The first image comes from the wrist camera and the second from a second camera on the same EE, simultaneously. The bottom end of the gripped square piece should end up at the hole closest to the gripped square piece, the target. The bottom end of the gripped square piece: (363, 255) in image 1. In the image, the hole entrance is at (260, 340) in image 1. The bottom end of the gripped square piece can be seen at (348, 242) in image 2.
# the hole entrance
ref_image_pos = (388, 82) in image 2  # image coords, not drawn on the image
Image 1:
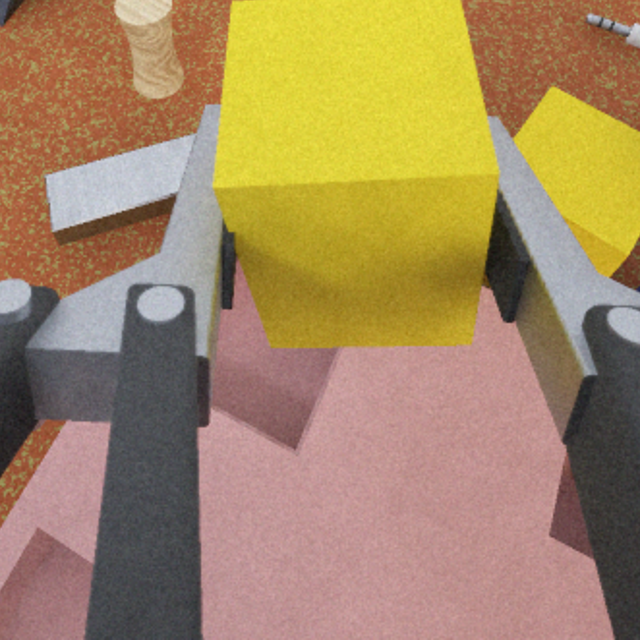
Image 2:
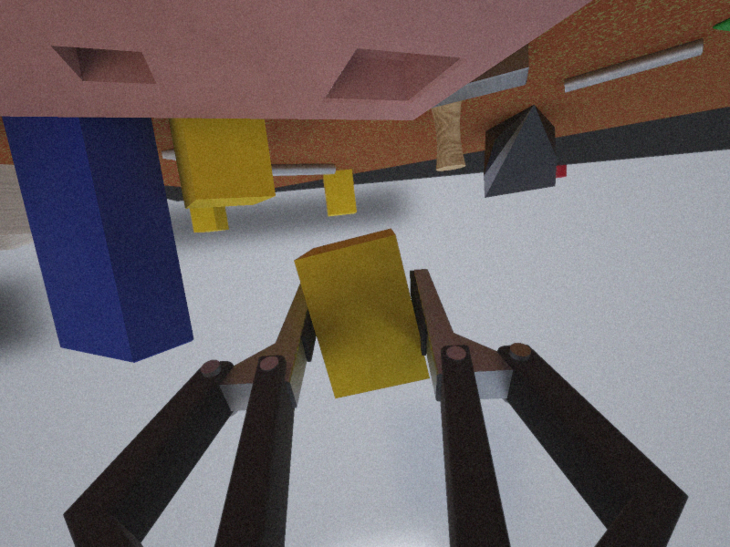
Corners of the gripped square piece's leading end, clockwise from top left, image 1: (276, 183), (444, 174), (471, 345), (271, 348)
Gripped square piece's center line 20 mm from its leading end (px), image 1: (357, 189)
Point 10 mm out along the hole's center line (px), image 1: (259, 324)
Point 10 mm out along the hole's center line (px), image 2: (391, 116)
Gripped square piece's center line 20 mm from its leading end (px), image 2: (363, 299)
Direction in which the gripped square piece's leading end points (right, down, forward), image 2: [-0.25, -0.95, -0.18]
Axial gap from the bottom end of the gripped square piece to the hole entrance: 0.048 m
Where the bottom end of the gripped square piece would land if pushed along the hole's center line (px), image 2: (330, 88)
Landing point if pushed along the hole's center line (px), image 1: (343, 350)

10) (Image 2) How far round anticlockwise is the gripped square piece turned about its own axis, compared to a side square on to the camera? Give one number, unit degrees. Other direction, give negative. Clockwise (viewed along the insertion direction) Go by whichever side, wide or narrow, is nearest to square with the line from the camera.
+6

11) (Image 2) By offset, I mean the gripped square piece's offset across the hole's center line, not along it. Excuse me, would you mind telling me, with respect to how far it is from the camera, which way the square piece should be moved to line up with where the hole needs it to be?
Farther from the camera

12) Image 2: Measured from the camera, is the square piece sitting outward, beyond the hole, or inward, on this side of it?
Inward

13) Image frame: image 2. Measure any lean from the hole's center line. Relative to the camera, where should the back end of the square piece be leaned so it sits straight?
Toward the camera

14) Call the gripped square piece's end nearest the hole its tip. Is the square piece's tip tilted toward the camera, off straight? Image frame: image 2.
Yes.

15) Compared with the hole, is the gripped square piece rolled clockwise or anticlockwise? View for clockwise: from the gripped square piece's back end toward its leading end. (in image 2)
Anticlockwise

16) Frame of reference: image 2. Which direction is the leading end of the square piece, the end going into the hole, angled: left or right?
left

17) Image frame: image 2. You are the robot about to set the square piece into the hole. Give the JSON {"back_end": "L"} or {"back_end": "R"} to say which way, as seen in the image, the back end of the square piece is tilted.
{"back_end": "R"}
